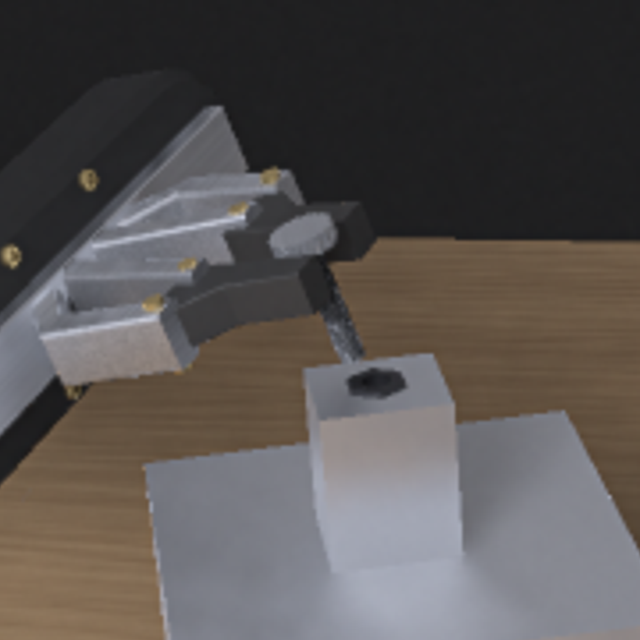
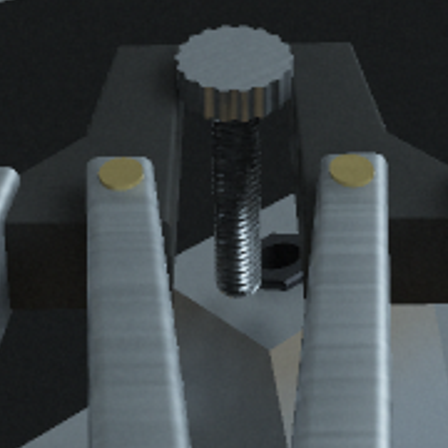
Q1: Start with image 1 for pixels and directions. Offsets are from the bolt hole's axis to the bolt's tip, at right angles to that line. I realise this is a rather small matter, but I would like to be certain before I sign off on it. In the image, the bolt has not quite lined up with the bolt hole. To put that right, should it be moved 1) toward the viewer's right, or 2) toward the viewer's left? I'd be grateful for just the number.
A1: 1
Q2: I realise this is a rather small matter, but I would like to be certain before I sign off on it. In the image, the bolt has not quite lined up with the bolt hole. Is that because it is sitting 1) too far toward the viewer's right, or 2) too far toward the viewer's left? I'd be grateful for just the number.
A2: 2
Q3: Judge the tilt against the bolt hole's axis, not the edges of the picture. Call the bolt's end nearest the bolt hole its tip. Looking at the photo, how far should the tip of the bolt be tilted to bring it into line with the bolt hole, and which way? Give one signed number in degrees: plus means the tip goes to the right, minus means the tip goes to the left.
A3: -16.2°
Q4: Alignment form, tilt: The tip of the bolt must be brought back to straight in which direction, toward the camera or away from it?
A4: The tip must be brought back 1.9° toward the camera.
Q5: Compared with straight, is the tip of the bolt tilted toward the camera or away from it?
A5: The tip is tilted 1.9° away from the camera.
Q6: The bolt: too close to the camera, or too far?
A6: Too far
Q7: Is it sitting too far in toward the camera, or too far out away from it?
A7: Too far out away from it
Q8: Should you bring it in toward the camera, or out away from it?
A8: In toward the camera
